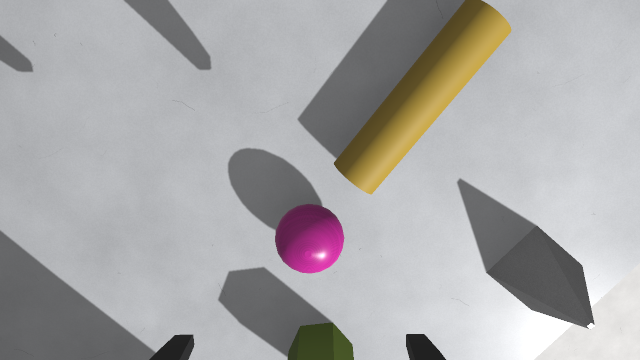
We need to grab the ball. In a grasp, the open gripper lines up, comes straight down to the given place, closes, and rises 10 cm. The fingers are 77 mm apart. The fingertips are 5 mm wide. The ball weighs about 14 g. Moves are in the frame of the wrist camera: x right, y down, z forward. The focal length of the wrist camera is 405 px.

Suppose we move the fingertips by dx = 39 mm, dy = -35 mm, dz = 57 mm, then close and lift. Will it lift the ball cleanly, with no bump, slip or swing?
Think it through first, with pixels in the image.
Open fingertips: [305, 225] and [459, 223]
Their height above the table: 22 mm
Way in: a finger hits the ball at [304, 238].
Answer: No.

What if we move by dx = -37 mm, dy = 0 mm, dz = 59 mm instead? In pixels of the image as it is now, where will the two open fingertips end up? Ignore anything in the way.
[158, 293] and [309, 293]

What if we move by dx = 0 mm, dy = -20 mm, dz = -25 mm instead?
[168, 306] and [423, 305]

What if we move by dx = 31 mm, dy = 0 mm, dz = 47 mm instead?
[288, 300] and [449, 300]

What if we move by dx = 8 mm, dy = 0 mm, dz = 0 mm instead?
[215, 339] and [427, 338]

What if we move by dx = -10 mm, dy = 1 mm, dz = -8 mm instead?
[156, 352] and [380, 351]
